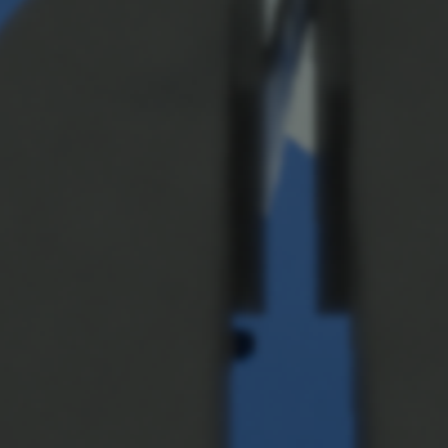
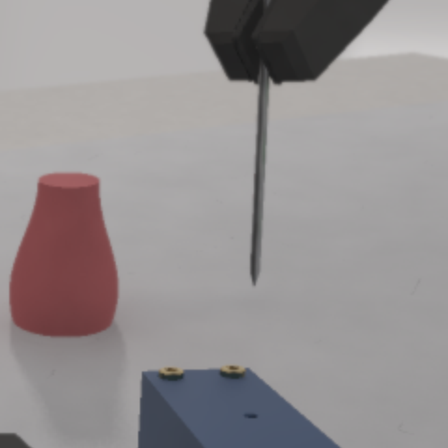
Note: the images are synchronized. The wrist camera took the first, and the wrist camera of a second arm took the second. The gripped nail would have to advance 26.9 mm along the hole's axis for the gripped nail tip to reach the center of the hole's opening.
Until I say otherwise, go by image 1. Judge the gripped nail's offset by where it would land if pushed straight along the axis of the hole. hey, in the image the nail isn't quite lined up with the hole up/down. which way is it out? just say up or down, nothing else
up
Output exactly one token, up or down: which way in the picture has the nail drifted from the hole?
up
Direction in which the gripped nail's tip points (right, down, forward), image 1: [-0.02, 0.30, 0.95]
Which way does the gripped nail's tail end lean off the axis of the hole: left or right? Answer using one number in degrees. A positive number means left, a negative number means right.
-3
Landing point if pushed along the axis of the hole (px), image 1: (253, 326)
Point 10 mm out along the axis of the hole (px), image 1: (236, 312)
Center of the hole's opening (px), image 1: (238, 343)
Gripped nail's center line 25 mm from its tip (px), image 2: (260, 155)
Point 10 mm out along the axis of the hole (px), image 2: (255, 369)
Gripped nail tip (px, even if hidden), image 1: (248, 234)
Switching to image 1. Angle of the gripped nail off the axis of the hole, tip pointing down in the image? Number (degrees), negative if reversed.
-1
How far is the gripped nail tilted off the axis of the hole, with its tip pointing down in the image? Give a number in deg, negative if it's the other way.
-1
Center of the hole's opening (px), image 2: (250, 415)
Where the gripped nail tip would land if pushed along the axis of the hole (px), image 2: (242, 415)
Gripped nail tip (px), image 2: (254, 286)
